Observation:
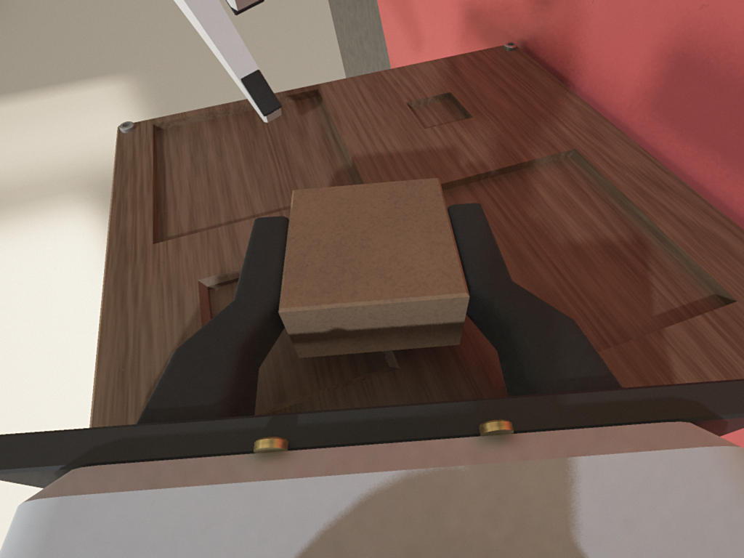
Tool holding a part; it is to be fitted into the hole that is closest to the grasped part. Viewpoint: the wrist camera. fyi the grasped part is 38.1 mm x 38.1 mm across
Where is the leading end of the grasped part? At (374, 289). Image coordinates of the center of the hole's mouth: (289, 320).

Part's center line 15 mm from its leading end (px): (370, 250)
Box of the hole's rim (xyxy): [205, 244, 389, 421]
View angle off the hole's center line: 33°
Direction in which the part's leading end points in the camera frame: [0.06, 0.62, 0.78]
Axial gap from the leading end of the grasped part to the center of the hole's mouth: 5.9 mm
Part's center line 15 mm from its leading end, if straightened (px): (371, 253)

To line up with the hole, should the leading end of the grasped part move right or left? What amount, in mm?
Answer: 24.1 mm left

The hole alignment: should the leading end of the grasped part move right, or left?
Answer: Left

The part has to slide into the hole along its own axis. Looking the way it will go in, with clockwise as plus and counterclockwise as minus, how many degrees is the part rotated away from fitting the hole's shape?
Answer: +15°

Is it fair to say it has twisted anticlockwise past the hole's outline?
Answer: No

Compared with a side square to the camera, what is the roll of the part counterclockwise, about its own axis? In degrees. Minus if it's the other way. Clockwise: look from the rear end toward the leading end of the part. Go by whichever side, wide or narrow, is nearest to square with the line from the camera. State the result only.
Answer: -1

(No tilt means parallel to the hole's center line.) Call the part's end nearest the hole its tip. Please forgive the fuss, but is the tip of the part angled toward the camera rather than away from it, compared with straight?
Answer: Yes

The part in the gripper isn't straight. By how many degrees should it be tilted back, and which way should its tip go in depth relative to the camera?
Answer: 3°, tip away from the camera
